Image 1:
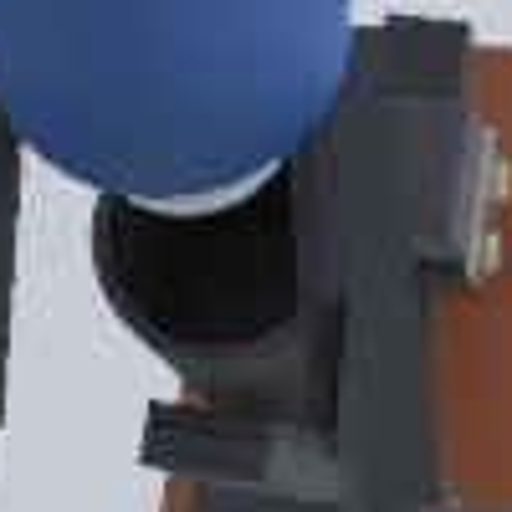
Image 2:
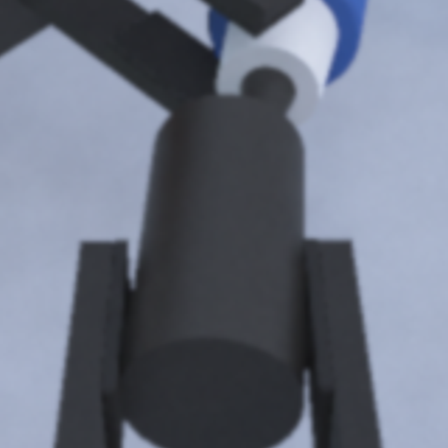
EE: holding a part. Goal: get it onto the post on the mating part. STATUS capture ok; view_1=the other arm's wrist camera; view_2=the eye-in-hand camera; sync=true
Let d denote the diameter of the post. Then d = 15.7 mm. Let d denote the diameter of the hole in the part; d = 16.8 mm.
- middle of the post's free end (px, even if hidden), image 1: (199, 163)
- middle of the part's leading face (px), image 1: (220, 232)
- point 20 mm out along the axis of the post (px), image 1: (221, 252)
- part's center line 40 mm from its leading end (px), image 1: (279, 323)
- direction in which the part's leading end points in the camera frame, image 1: [-0.12, -0.24, -0.96]
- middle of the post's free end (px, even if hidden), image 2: (257, 132)
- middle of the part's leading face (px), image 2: (229, 156)
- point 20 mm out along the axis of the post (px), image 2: (231, 235)
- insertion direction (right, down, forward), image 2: [0.18, -0.73, 0.66]
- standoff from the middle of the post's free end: 7.2 mm
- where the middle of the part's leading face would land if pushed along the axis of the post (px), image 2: (238, 121)
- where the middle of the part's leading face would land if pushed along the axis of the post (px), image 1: (212, 199)
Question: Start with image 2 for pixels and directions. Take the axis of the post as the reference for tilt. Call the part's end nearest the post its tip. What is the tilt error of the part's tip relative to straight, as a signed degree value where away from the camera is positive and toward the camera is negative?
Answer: +3°
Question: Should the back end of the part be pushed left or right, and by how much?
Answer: Left, 7°
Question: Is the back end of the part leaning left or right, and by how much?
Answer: Right, 7°
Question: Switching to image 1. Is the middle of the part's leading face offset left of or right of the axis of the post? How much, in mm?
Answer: right, 0.3 mm
